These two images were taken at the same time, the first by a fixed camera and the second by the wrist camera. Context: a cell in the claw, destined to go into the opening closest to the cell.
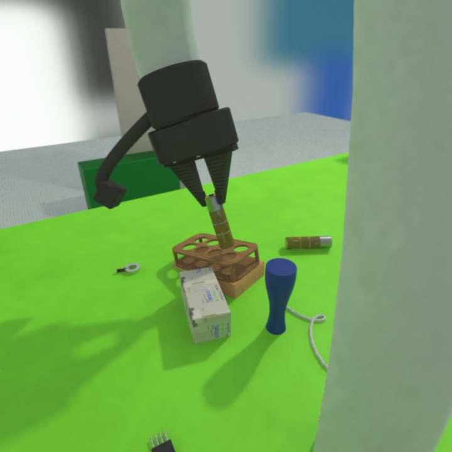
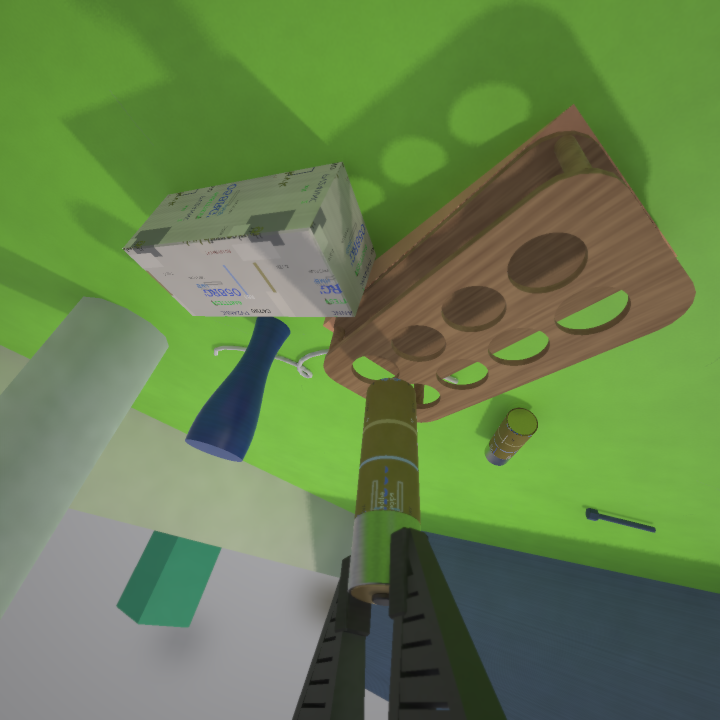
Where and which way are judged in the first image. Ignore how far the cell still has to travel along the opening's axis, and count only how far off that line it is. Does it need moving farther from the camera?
No.
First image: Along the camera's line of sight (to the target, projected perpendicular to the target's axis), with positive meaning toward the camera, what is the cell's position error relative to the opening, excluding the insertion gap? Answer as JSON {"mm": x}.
{"mm": -7.1}
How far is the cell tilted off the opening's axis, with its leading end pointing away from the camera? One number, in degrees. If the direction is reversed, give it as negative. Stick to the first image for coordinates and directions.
-4
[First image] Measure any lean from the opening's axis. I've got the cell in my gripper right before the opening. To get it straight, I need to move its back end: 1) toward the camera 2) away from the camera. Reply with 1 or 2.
1
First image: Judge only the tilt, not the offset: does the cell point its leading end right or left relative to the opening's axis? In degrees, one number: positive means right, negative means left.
8
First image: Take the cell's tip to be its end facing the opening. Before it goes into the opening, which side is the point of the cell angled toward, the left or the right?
It's angled toward the right.
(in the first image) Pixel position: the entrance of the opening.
(228, 256)
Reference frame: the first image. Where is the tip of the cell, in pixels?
(227, 246)
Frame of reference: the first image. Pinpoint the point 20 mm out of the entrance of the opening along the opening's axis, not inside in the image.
(226, 241)
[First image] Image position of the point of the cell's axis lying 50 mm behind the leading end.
(215, 207)
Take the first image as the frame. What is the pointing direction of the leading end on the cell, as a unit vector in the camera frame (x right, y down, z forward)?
[0.29, 0.91, 0.29]
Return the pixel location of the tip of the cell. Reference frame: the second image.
(391, 394)
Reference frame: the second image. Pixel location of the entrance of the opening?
(375, 371)
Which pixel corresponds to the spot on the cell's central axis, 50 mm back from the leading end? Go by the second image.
(386, 532)
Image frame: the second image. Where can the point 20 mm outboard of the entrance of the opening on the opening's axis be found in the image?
(368, 415)
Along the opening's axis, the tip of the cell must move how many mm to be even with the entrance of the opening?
10.0 mm
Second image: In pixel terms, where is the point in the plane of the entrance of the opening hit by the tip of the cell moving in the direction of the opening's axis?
(393, 372)
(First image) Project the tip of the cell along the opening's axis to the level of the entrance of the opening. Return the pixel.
(228, 253)
